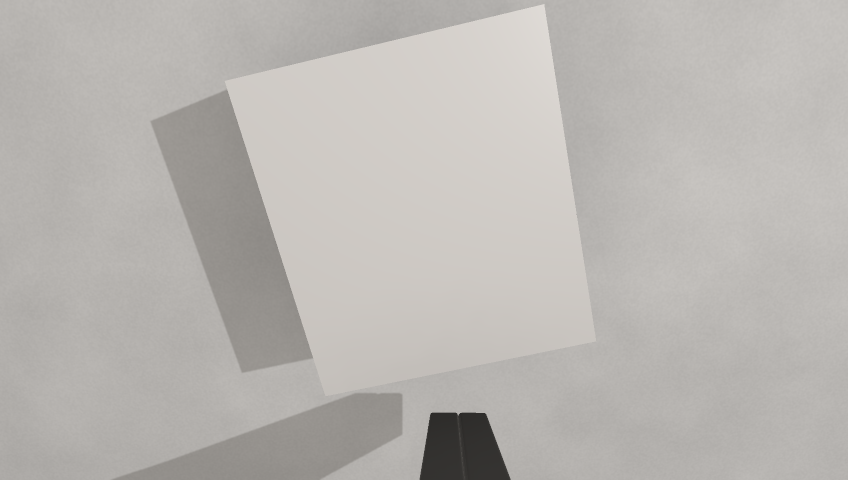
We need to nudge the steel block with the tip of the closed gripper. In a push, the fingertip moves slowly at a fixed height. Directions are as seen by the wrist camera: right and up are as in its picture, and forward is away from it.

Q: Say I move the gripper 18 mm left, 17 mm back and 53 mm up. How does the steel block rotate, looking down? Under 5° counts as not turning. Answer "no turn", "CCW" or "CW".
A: CW

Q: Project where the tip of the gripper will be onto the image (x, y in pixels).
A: (378, 219)

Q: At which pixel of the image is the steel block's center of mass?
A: (423, 199)

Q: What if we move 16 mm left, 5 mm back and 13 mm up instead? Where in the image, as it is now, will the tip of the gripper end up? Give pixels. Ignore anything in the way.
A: (393, 383)

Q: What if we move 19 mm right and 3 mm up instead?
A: (532, 421)
